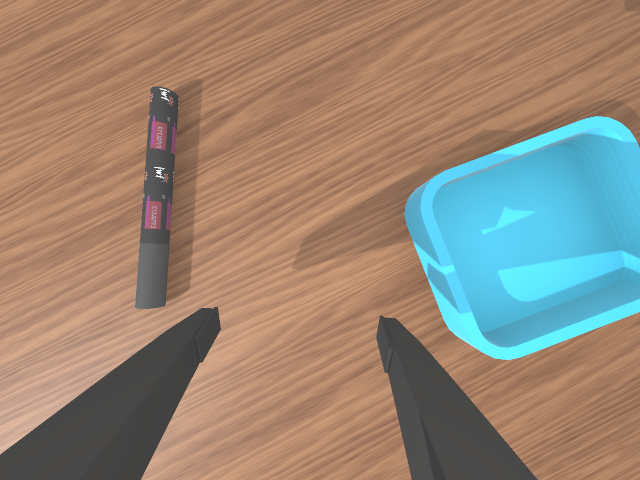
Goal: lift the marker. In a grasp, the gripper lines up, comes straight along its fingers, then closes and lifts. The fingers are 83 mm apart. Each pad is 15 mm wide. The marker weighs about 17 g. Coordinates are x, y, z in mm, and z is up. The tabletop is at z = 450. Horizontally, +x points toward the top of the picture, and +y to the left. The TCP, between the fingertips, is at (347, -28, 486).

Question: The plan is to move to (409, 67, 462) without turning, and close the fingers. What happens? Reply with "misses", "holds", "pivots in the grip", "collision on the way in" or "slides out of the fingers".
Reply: holds

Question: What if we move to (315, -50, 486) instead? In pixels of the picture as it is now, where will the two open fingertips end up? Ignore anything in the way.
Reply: (260, 380) and (420, 389)

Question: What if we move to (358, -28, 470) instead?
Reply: (231, 290) and (371, 298)
